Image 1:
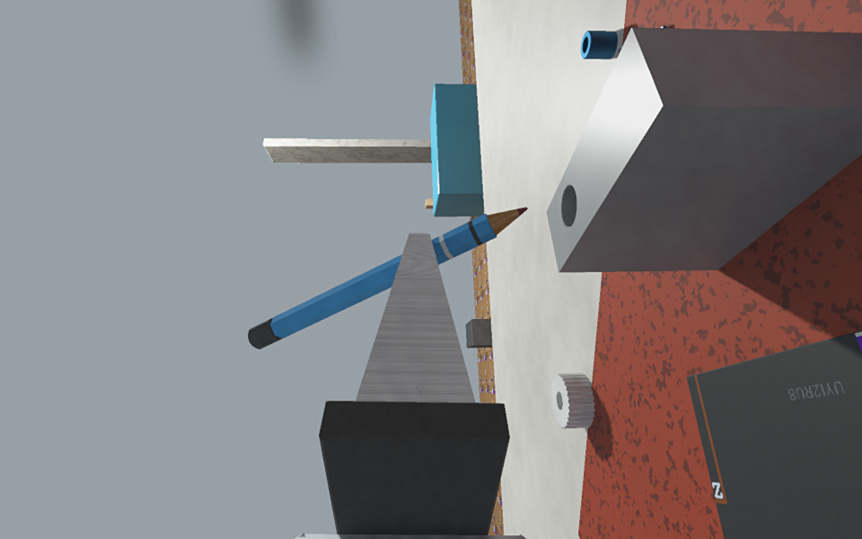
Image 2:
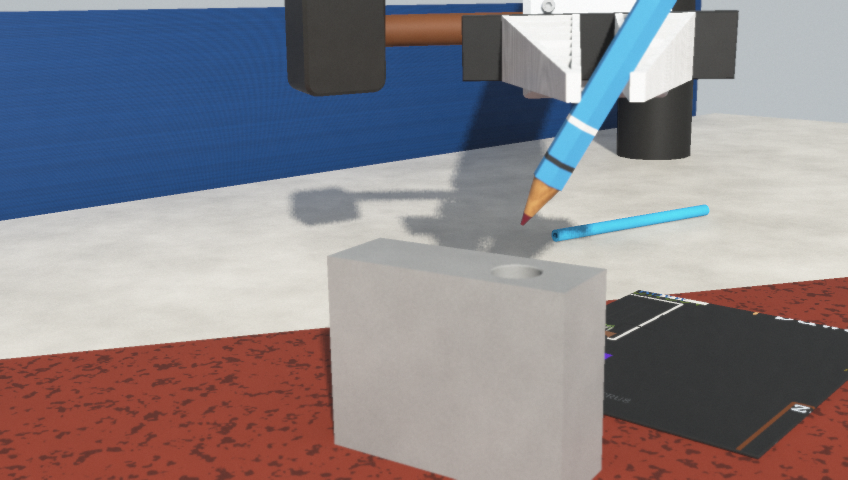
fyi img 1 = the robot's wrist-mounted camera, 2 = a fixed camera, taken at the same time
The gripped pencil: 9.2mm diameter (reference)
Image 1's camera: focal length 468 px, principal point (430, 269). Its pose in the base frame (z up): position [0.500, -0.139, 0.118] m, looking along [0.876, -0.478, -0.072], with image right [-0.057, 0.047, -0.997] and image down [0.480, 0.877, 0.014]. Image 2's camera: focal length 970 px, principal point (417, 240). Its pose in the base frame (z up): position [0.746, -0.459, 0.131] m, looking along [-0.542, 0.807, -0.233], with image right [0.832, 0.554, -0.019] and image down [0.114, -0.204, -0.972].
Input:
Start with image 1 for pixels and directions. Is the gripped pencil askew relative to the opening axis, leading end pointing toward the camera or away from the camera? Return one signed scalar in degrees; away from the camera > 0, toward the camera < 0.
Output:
-15

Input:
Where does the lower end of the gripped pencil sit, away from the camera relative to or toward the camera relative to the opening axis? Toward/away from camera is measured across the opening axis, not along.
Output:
away

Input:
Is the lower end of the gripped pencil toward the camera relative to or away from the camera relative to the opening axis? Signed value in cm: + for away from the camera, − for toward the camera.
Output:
0.23

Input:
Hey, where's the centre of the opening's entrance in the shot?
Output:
(568, 206)

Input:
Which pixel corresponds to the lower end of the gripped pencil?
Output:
(527, 208)

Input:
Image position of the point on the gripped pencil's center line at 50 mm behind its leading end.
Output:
(400, 269)

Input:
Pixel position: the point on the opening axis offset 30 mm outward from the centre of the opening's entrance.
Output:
(480, 206)

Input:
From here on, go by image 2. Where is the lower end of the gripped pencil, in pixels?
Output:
(521, 224)

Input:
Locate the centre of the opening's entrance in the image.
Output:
(516, 271)

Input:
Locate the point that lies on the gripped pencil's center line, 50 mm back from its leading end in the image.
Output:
(620, 59)

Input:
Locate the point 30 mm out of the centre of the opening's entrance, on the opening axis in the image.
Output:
(516, 162)

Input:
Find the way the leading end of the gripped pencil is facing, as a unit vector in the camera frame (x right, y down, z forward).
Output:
[-0.48, 0.84, 0.27]

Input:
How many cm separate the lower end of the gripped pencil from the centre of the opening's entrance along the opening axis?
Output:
1.35 cm

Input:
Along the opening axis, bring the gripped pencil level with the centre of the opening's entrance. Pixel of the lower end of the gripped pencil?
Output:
(521, 273)

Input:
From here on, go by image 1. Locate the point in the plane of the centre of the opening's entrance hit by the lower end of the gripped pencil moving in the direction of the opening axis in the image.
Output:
(566, 207)

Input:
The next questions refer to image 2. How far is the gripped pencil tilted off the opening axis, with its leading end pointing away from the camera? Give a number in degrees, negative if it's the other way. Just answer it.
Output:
1

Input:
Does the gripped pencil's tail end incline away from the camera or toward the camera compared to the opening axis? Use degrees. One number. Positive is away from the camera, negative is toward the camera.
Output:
-1

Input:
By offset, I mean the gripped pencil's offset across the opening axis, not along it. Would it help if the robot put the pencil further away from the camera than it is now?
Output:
Yes
